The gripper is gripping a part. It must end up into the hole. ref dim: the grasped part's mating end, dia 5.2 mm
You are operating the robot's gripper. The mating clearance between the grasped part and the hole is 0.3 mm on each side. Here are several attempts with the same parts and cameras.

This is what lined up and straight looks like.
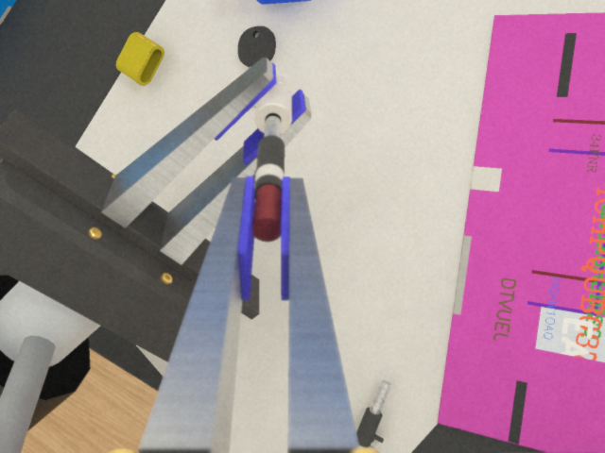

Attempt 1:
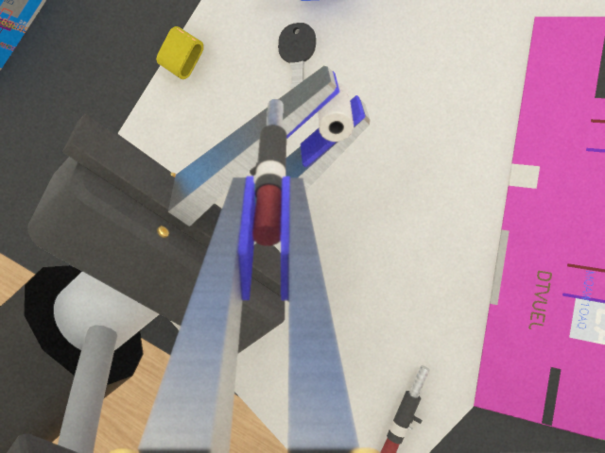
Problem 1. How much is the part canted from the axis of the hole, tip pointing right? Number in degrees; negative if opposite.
1

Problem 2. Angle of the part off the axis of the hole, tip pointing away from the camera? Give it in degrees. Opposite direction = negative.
-6

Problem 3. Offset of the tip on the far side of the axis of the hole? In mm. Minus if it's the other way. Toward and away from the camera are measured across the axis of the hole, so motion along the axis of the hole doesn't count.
-16

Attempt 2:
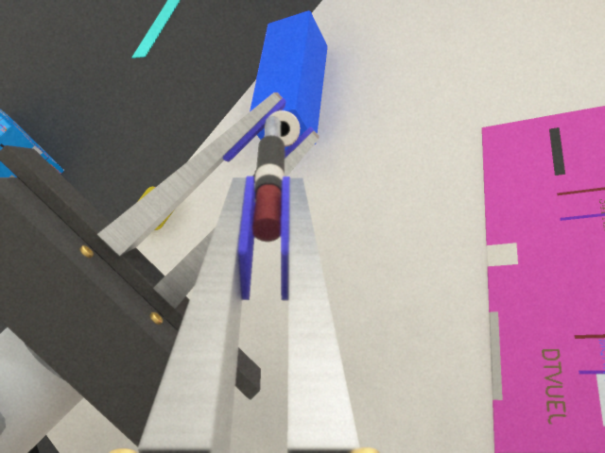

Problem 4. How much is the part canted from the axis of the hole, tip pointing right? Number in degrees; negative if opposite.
0

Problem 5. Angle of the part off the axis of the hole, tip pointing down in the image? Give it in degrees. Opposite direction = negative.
-32

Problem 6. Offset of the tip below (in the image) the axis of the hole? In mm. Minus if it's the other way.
-2

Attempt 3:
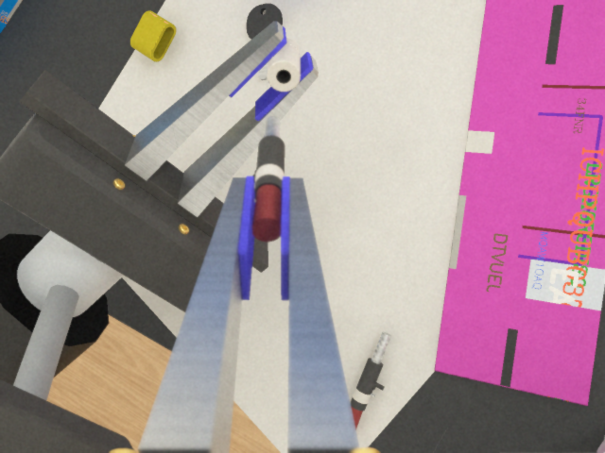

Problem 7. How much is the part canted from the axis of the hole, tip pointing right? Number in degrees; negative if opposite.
0

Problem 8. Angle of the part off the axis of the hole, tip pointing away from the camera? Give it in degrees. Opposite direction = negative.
0

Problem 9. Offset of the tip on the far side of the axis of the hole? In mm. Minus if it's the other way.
4

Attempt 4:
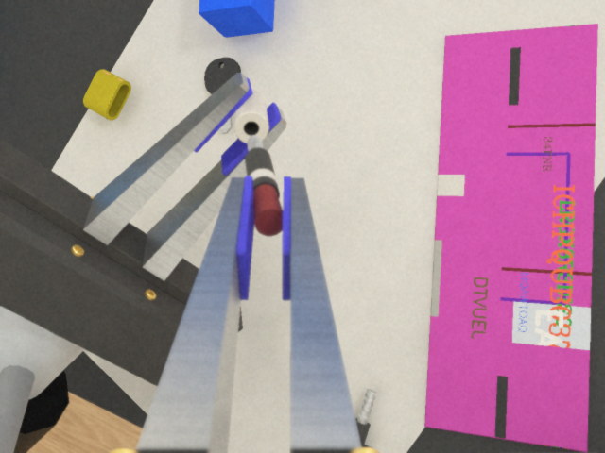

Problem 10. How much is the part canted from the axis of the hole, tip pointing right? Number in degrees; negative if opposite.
-2

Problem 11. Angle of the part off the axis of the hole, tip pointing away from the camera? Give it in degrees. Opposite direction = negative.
4

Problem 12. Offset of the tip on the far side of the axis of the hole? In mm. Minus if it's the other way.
1

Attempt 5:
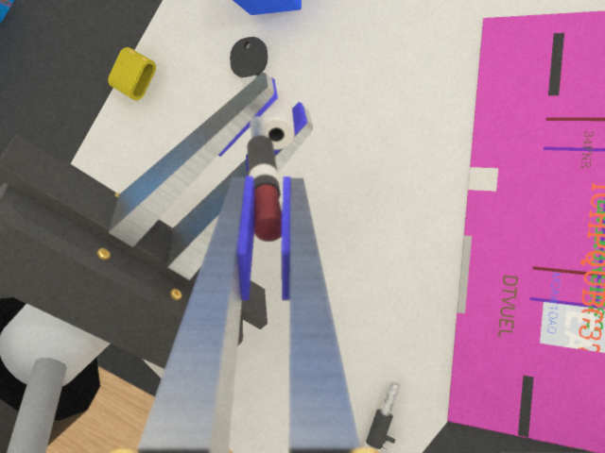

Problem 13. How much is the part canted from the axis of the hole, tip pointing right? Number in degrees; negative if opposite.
-3

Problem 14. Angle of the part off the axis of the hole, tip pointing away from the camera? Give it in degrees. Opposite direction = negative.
0

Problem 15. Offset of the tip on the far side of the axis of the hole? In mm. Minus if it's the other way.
-5

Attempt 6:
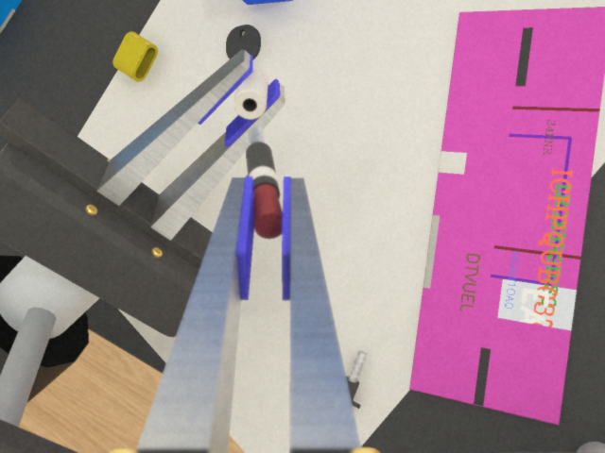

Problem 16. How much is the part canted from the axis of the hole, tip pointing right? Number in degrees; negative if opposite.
-6

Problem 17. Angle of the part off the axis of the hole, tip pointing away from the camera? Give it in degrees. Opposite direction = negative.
6

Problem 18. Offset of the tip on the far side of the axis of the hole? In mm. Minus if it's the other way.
-3

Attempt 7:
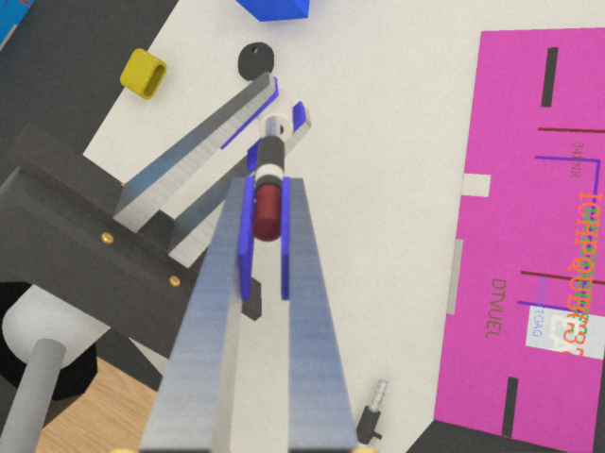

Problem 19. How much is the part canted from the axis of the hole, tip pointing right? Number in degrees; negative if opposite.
1

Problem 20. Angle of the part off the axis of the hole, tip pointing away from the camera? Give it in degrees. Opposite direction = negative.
-1

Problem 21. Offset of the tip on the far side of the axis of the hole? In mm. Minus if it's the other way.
-9
